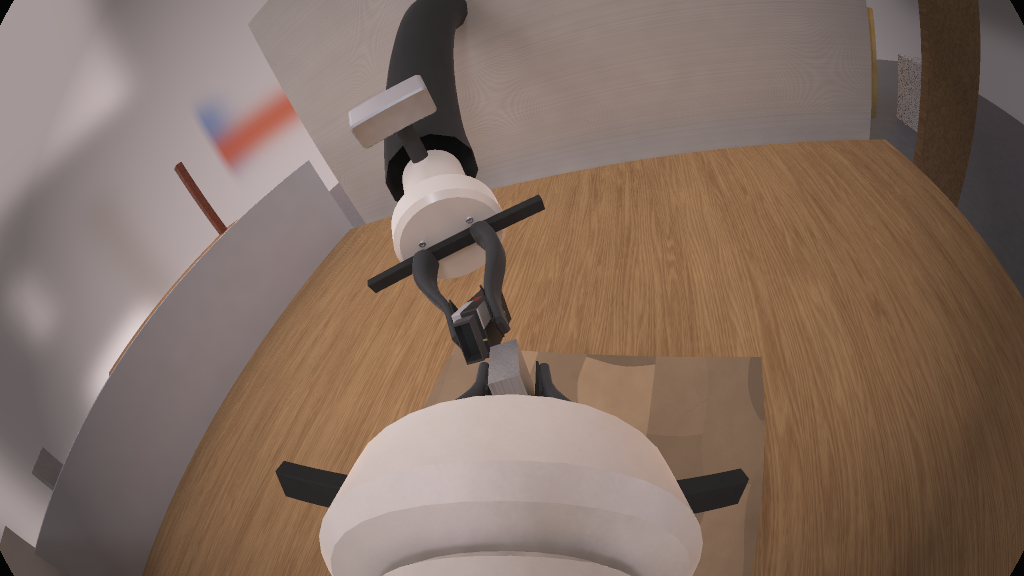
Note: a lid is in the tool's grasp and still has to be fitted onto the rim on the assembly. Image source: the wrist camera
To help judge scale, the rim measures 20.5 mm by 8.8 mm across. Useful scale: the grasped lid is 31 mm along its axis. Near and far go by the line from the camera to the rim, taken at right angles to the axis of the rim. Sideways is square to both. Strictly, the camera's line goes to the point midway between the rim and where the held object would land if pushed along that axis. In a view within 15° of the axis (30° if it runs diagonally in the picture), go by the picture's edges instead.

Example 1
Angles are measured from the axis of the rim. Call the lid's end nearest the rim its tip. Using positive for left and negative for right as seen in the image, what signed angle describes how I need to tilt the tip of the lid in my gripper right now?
-10°

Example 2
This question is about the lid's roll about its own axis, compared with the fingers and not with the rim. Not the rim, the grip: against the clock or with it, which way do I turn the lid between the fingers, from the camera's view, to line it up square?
with

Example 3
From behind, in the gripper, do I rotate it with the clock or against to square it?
with

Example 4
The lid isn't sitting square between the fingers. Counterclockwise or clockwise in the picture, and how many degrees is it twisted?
Counterclockwise, 20°

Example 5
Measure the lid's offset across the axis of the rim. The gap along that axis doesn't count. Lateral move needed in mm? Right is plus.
-22.3 mm

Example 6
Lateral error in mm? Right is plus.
22.3 mm

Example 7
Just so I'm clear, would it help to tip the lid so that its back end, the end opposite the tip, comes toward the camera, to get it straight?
Yes

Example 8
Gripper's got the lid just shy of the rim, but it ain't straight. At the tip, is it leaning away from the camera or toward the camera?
Toward

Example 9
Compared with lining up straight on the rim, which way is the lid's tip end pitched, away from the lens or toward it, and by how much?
Toward the lens, 3°
